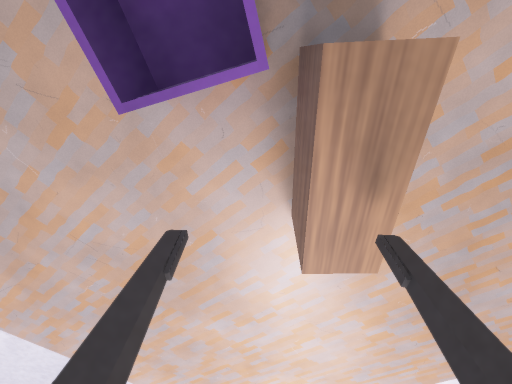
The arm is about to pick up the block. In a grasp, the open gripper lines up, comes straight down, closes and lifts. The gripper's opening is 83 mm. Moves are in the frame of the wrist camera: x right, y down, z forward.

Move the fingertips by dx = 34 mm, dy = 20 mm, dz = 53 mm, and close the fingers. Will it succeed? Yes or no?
No
